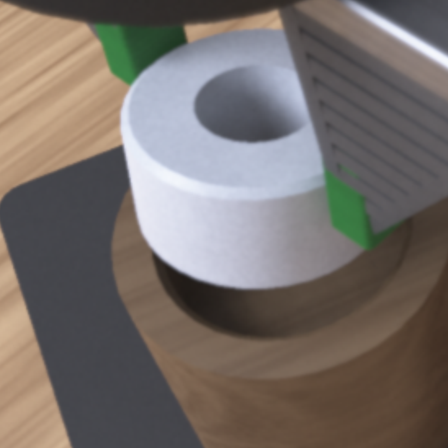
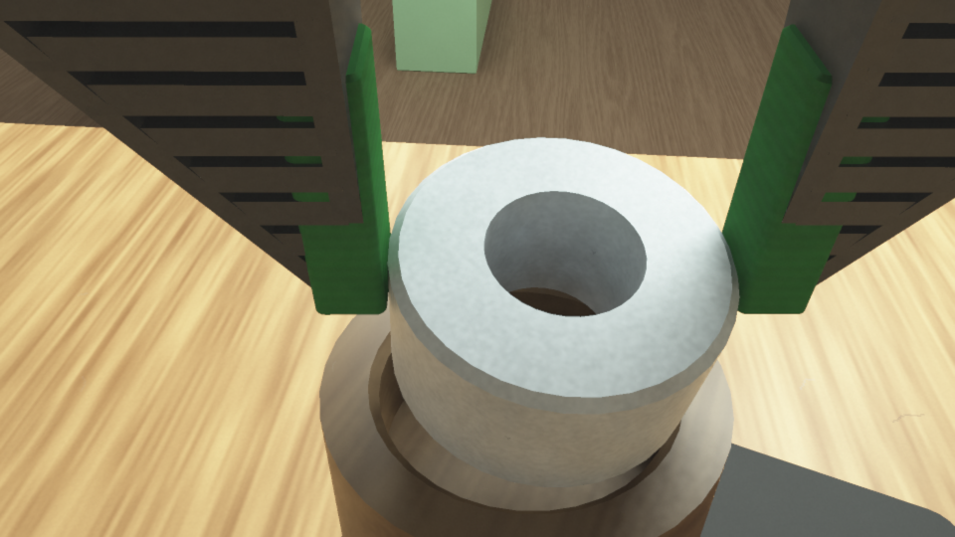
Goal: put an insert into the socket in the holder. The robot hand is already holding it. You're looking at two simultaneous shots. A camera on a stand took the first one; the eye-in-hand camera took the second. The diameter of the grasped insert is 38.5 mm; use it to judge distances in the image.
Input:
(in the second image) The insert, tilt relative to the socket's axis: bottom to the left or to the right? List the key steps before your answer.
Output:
Bottom at (542, 342)
10 mm back along its center line: (553, 296)
If it were straight, that would be at (547, 282)
The difference has a component of 7.2 px to the right
At about 8.46 px/mm, that's 7.2 / 8.46 = 0.9 mm
Its back end leans asin(0.9 / 10) = 5° that way, so its bottom points to the left
So: Left
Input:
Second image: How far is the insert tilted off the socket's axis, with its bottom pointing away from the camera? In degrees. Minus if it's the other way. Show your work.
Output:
If it were straight, the insert would be seen about 46° from end-on
It's seen about 34° from end-on
Its back end leans 46 - 34 = 12° nearer to the camera, so its bottom points further from the camera
So: 12
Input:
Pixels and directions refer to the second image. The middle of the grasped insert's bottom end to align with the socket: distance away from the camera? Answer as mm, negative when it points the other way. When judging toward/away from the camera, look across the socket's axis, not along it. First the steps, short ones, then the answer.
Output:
The second image: bottom at (542, 342), socket at (524, 377)
The first image: bottom at (265, 196), socket at (282, 225)
Let g be the gap along the axis, d the offset away from the second image's camera, and s the offset to the right in the second image
s ≈ 2.0 mm
In the second image it looks 4.6 mm out along the axis: 0.69 g + 0.73 d - 0.01 s = 4.6
In the first image it looks 5.0 mm out along the axis: 0.58 g - 0.34 d + 0.74 s = 5.0
Solving: g = 6.3 mm, d = 0.4 mm
So: -0.4
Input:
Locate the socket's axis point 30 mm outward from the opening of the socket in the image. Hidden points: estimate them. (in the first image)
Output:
(244, 105)
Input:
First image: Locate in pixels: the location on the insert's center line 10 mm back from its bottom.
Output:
(260, 147)
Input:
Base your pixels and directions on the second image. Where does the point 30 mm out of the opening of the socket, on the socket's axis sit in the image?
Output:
(537, 186)
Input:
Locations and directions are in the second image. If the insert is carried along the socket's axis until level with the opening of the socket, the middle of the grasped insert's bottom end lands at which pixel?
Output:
(539, 377)
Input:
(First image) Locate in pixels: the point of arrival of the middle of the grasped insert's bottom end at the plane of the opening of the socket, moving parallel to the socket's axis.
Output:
(272, 219)
